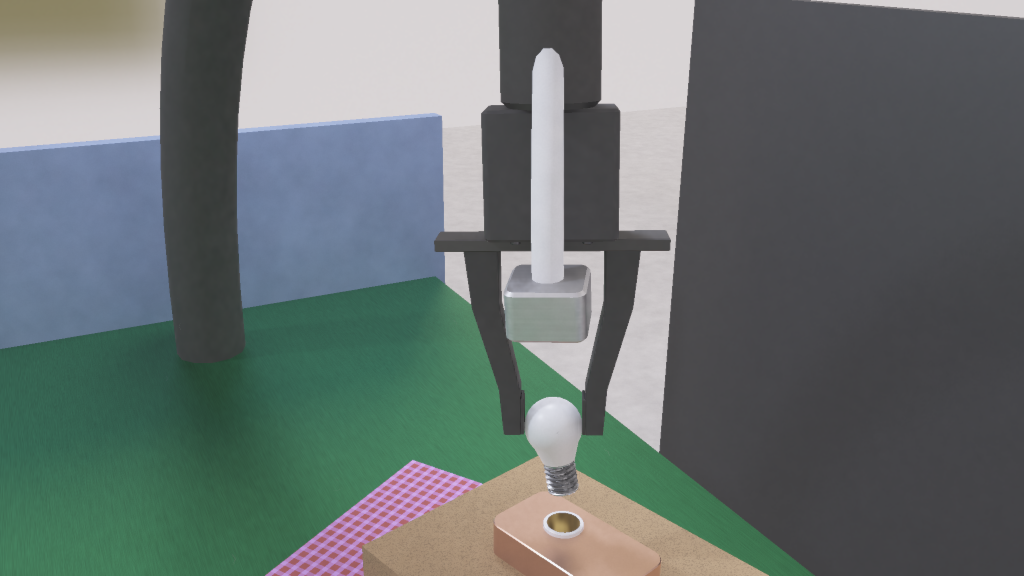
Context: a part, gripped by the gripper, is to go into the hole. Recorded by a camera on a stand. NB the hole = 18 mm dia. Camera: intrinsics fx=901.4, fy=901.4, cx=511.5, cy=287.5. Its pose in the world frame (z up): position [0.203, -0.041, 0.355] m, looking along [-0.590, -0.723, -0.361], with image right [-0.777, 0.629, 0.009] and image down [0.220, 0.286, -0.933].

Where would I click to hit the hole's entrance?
[563, 522]

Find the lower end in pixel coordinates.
[563, 489]

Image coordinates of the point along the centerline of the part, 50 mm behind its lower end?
[549, 400]

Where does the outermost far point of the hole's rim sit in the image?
[563, 512]

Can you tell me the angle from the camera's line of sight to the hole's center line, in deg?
54°

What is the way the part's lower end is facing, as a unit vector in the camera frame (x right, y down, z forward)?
[0.16, 0.96, 0.22]

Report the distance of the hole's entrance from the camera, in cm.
49.8 cm

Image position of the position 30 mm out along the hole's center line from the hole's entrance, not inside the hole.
[565, 474]

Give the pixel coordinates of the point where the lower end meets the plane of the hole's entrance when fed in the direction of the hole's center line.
[562, 521]

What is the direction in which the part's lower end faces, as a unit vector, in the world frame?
[-0.04, 0.22, -0.98]

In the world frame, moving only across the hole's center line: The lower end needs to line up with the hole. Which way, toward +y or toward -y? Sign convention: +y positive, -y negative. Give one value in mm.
+0.8

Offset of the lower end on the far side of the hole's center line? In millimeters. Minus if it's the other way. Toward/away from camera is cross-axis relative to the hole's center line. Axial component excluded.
+0.5

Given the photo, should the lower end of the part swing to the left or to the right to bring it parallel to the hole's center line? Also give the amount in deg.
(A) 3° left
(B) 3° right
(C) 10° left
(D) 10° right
C

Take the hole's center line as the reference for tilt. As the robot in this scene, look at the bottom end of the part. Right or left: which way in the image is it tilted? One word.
right

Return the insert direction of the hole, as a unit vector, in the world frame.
[0.00, 0.00, -1.00]

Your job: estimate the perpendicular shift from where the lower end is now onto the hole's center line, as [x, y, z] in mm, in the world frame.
[-0.1, 0.8, 0.0]

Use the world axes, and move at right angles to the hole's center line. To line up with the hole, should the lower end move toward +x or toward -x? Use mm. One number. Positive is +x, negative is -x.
-0.1

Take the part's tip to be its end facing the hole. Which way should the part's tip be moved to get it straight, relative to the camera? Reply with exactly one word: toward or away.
away

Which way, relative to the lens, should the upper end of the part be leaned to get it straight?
Toward the lens

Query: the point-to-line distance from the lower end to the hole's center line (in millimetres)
0.8 mm
